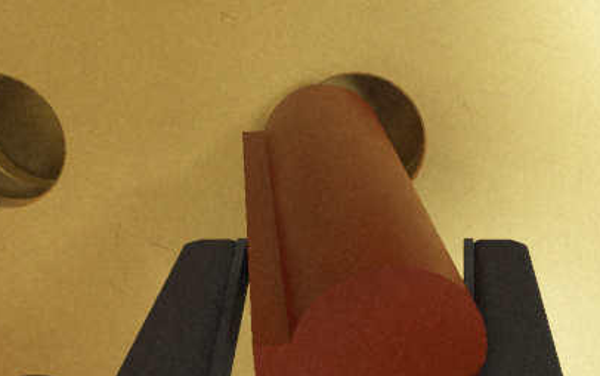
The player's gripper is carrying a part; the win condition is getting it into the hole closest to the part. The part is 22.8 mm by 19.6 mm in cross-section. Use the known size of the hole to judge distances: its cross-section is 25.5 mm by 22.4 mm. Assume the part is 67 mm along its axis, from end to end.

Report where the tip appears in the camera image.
[323, 142]
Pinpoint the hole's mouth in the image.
[357, 141]
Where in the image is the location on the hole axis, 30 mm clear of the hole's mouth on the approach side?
[337, 181]
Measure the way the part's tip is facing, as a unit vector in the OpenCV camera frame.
[-0.22, -0.43, 0.87]
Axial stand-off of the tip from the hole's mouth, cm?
Hard to tell when looking along the axis: about 0.00 to 0.70 cm. A look from the side would settle it.
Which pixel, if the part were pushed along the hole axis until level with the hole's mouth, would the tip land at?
[326, 138]
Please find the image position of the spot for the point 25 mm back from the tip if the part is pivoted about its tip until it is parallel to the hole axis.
[300, 175]
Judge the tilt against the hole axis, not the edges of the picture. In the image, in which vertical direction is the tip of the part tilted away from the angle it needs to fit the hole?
Up
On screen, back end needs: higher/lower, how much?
Higher, 8°
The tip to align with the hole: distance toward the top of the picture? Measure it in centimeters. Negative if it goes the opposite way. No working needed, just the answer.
-0.05
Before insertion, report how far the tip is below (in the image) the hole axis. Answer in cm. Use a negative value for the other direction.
-0.05
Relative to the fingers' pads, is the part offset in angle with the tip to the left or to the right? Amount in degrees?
13° left
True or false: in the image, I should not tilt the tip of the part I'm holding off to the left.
True
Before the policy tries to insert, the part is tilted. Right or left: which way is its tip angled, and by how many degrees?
Left, 13 degrees
